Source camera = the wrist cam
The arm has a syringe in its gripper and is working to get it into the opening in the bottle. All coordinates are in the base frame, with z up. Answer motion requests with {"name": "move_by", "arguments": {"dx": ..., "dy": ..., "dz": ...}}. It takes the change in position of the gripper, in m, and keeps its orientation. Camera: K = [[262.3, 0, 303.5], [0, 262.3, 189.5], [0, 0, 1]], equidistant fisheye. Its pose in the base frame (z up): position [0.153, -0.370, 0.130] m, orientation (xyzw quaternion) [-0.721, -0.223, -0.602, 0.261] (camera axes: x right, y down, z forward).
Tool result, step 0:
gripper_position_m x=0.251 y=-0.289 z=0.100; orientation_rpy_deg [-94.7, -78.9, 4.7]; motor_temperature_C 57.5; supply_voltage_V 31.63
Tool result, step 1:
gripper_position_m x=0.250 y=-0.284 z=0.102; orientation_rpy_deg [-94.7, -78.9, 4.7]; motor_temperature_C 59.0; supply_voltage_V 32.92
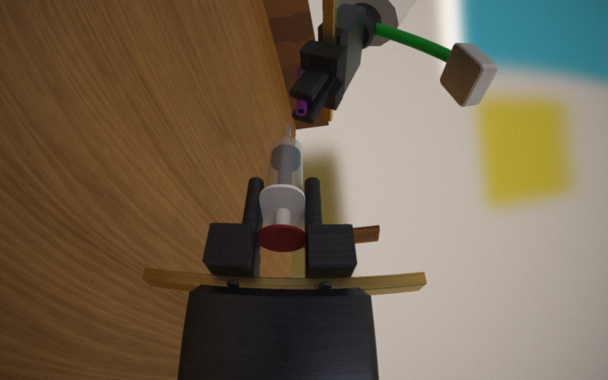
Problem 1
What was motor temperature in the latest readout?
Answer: 59.0 C
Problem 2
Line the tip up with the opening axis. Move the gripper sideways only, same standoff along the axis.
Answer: {"name": "move_by", "arguments": {"dx": -0.007, "dy": 0.000, "dz": 0.010}}
